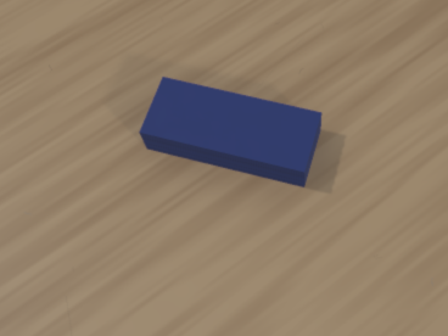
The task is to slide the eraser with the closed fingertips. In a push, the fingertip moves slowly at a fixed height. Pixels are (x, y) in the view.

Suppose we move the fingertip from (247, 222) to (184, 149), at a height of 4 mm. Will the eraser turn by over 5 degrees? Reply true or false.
true
